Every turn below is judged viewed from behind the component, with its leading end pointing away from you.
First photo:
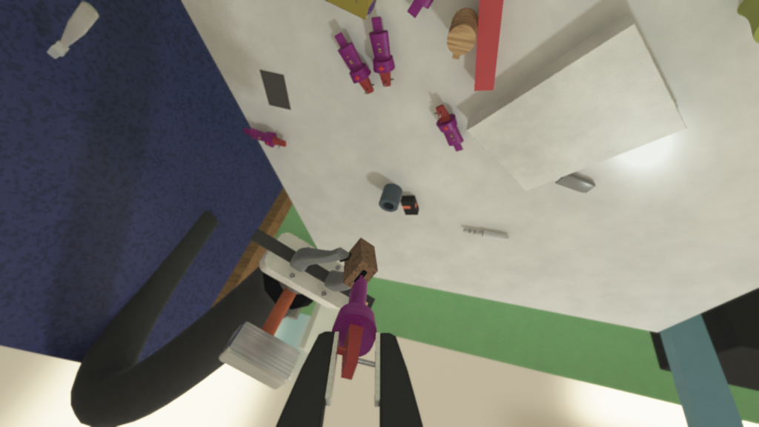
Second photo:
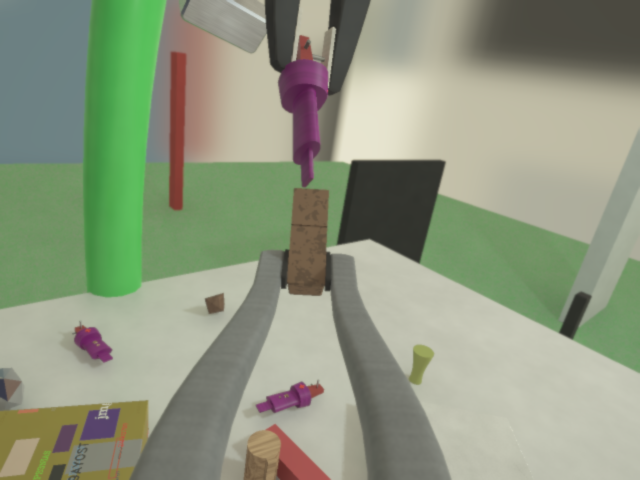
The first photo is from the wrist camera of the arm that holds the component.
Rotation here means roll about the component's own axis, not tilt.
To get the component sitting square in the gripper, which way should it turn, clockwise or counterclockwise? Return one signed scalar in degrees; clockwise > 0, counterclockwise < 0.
-15
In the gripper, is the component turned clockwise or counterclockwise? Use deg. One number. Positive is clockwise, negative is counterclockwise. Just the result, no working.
15
